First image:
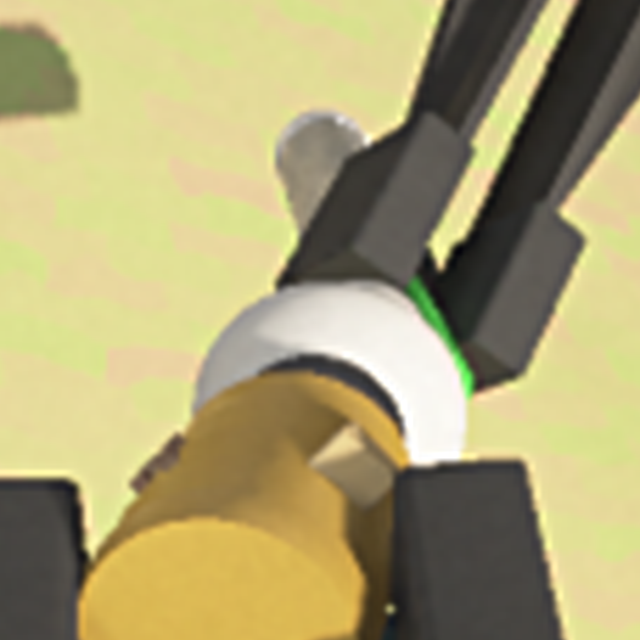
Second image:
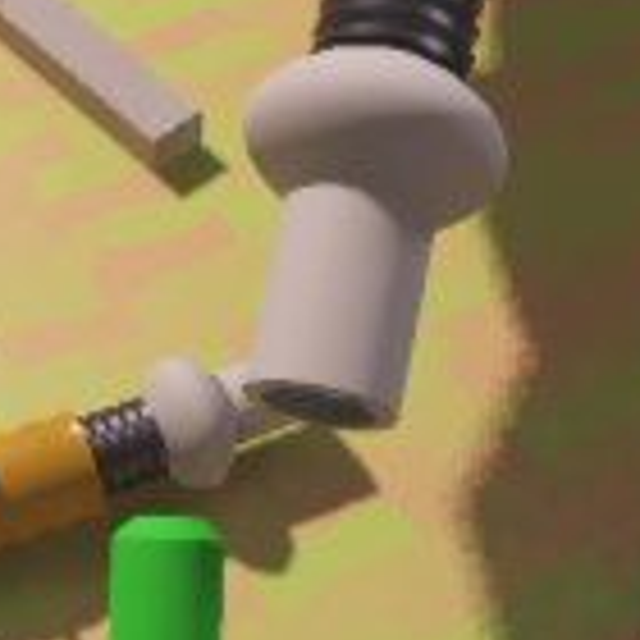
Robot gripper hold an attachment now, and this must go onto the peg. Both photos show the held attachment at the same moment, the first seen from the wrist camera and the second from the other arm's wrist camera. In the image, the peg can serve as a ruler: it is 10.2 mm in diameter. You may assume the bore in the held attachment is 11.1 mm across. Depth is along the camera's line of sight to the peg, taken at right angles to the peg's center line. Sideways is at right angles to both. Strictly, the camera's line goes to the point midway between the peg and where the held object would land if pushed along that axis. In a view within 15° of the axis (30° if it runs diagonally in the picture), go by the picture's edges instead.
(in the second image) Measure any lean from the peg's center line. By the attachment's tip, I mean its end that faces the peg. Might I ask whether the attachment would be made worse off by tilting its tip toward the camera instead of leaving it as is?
Yes
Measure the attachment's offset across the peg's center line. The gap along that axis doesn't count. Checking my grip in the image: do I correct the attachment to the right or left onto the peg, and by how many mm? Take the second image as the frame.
Left, 13.2 mm
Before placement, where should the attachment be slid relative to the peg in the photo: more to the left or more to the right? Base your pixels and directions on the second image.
It should be slid more to the left.
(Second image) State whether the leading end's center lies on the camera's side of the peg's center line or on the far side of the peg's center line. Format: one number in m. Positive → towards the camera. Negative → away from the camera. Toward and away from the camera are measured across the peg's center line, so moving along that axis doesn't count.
0.0009
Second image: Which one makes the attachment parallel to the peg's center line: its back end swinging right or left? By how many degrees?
11 deg left
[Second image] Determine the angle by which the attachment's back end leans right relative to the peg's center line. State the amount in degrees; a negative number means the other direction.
11
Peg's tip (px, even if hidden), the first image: (430, 396)
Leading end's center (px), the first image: (361, 344)
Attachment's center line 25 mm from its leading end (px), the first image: (330, 411)
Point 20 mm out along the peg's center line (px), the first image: (457, 455)
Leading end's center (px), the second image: (319, 408)
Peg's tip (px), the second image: (169, 517)
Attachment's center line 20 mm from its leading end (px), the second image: (361, 207)
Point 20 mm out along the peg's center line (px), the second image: (178, 300)
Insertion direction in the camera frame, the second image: [-0.04, 0.97, -0.22]
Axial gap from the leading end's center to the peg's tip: 0.0102 m
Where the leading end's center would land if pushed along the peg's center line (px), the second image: (316, 521)
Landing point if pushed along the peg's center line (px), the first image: (351, 318)
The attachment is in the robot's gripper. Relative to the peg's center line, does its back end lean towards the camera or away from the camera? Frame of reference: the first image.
Towards
